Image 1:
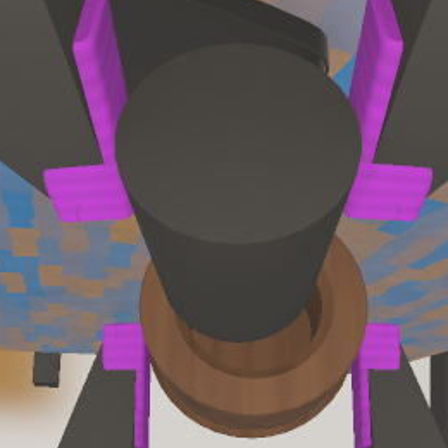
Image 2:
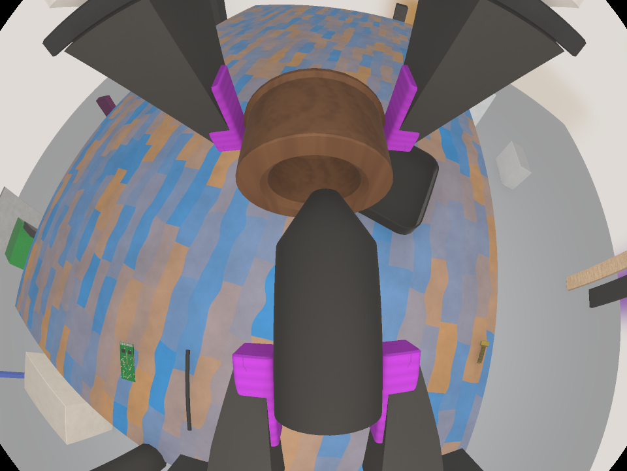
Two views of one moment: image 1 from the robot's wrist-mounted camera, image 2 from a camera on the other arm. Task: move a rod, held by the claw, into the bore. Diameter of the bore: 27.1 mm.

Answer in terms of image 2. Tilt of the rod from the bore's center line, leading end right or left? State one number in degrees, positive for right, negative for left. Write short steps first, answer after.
Leading end at (325, 196)
50 mm back along its center line: (328, 387)
If it were straight, that would be at (326, 385)
The difference has a component of 1.3 px right
At about 4.17 px/mm, that's 1.3 / 4.17 = 0.3 mm
Its tail end leans asin(0.3 / 50) = 0° that way
So: 0
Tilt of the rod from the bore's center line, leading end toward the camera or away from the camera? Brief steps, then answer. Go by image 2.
If it were straight, the rod would be seen about 62° from end-on
It's seen about 60° from end-on
Its tail end leans 62 - 60 = 2° toward the camera, so its leading end points away from the camera
So: away
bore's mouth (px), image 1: (254, 300)
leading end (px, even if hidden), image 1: (238, 296)
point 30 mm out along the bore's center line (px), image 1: (259, 233)
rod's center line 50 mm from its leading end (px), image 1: (238, 164)
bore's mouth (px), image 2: (314, 188)
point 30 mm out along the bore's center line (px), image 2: (314, 297)
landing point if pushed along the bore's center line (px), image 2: (324, 188)
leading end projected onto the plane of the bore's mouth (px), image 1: (238, 300)
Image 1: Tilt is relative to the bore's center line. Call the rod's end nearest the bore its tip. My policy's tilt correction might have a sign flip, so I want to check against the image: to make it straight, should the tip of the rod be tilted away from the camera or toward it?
The tip should be tilted toward the camera.
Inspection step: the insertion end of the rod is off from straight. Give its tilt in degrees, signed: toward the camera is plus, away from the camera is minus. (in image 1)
-2°
